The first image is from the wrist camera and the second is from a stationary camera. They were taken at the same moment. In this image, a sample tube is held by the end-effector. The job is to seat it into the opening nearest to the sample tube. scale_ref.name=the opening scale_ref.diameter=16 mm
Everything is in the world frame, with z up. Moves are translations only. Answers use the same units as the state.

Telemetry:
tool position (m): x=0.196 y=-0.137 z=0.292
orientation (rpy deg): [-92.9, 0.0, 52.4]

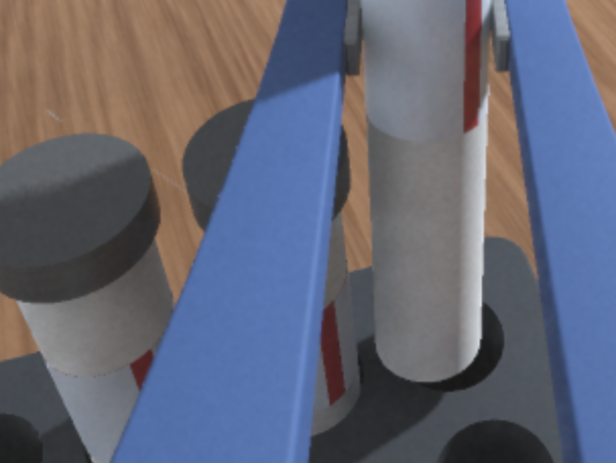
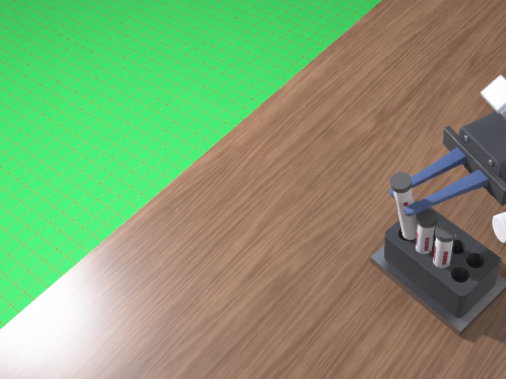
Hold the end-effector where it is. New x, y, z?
x=0.196 y=-0.137 z=0.292
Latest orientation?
[-92.9, 0.0, 52.4]
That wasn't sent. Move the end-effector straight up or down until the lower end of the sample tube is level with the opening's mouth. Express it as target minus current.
x=0.000 y=0.000 z=-0.003
